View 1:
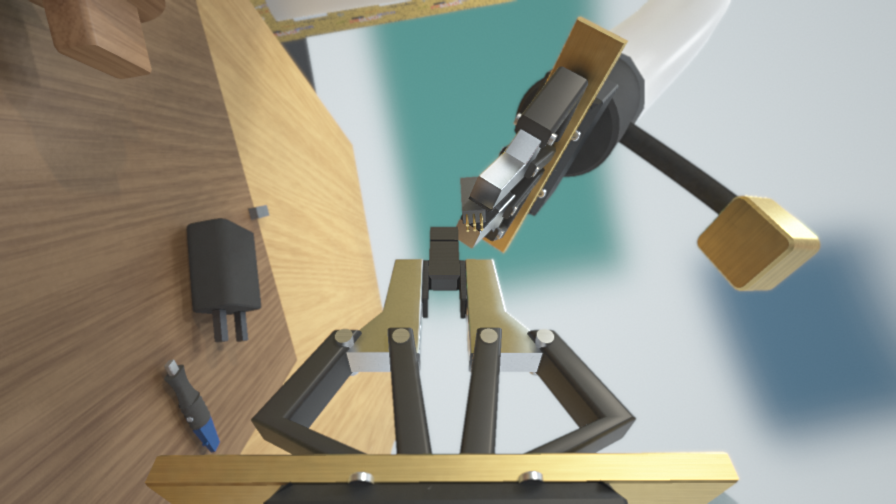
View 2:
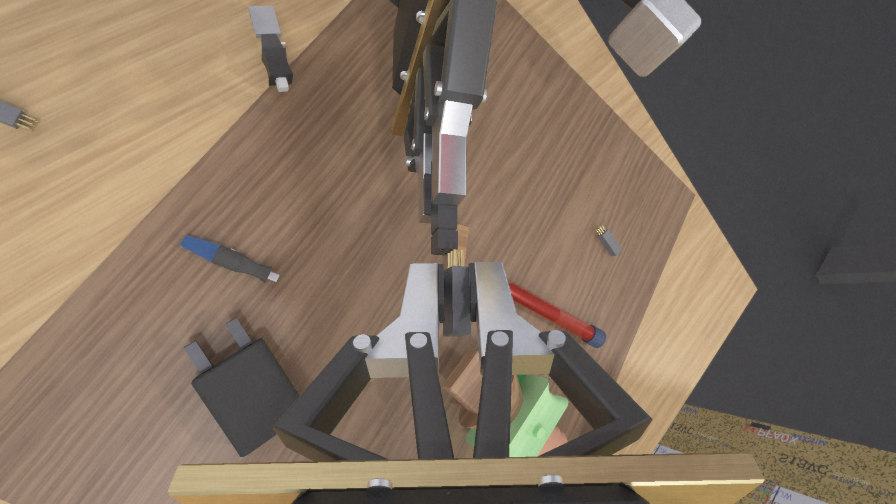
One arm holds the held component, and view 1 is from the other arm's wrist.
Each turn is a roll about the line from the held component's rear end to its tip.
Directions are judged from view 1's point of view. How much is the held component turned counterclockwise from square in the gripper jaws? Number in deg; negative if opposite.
23
